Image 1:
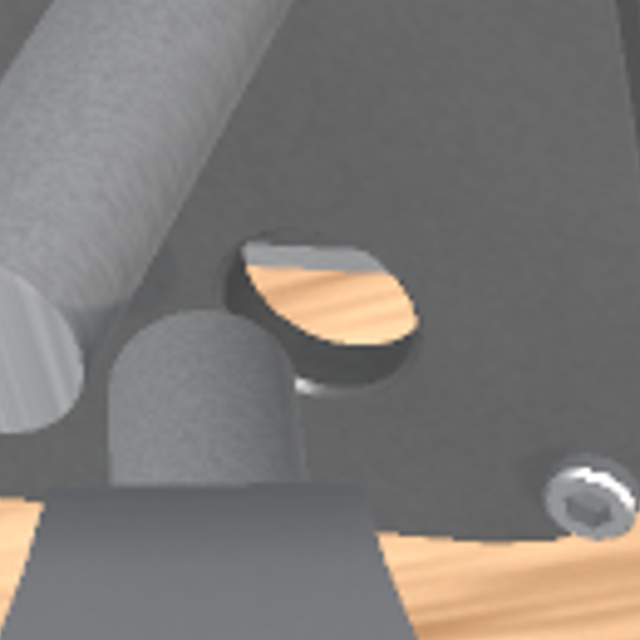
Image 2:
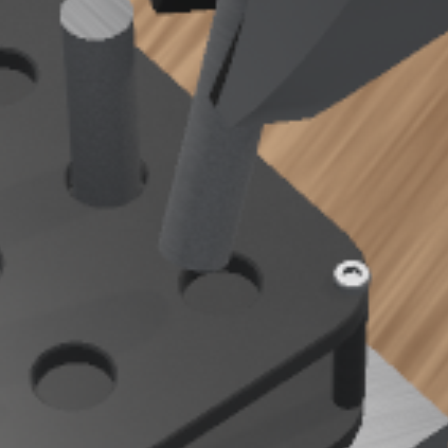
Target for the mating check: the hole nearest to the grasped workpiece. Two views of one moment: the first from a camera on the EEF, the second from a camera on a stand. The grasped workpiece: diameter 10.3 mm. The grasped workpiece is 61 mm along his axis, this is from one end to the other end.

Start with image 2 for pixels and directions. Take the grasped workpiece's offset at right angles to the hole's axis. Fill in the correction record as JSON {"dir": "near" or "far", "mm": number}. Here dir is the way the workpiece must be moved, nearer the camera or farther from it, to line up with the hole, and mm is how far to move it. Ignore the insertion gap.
{"dir": "far", "mm": 1.3}
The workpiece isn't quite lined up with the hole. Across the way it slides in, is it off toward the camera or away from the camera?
toward
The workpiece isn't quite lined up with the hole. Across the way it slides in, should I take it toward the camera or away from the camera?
away
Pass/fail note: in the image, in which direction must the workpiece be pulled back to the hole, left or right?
Right
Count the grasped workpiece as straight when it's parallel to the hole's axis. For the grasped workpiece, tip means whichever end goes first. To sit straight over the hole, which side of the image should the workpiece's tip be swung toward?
Right
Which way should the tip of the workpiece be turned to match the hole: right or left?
Right
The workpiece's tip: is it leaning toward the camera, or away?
toward
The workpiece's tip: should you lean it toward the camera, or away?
away
